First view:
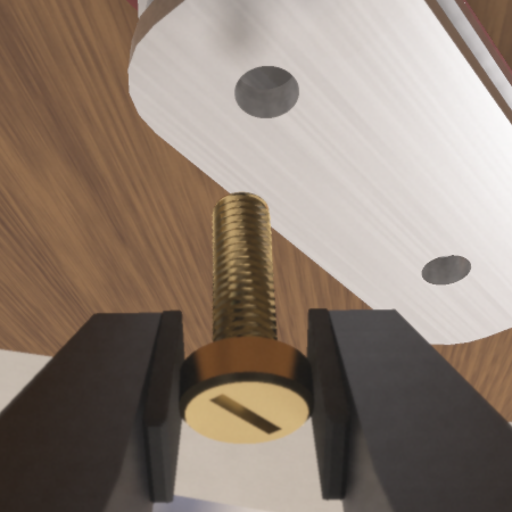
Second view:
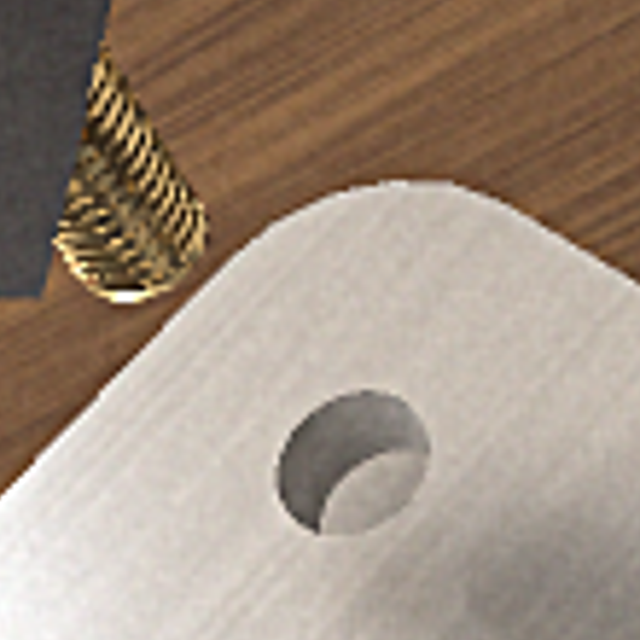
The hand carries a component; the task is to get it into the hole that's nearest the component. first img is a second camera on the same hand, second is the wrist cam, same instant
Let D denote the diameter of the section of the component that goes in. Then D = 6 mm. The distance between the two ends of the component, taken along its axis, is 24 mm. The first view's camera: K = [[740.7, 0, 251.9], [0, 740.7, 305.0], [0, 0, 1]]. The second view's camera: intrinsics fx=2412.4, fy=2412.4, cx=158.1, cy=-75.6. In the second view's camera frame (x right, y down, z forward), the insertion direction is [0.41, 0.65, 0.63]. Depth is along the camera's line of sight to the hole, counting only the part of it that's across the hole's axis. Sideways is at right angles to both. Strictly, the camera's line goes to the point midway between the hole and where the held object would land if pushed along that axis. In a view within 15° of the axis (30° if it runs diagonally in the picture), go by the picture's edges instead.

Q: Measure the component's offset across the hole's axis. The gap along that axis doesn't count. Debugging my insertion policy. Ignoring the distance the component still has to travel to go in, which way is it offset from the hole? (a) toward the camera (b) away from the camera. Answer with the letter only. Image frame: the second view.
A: b

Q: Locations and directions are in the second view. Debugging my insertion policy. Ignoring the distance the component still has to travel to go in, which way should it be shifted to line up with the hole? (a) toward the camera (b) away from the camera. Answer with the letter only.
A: a

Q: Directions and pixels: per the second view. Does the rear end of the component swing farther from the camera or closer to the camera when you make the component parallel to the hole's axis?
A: Farther

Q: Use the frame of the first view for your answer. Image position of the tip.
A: (241,211)

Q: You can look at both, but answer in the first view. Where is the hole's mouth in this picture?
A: (266,93)

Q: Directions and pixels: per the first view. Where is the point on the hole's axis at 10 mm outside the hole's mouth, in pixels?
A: (269,156)

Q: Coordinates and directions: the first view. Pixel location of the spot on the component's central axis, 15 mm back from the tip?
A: (244,328)

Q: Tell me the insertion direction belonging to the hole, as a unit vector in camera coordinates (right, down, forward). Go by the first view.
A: [-0.02, -0.82, 0.57]

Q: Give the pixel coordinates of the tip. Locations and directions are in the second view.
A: (143,245)

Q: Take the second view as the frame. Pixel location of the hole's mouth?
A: (352,462)

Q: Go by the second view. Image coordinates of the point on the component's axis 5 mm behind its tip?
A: (97,173)

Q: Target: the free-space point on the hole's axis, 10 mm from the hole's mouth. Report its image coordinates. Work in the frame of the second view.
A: (264,337)

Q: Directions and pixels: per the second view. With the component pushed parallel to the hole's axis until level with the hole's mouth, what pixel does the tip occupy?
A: (275,425)

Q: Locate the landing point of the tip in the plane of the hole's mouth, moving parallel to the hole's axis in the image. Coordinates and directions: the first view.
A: (240,117)

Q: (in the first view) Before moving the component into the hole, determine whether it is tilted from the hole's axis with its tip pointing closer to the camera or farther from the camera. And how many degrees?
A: 3° farther

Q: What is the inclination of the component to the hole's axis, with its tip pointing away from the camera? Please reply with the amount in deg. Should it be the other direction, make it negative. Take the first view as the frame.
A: 3
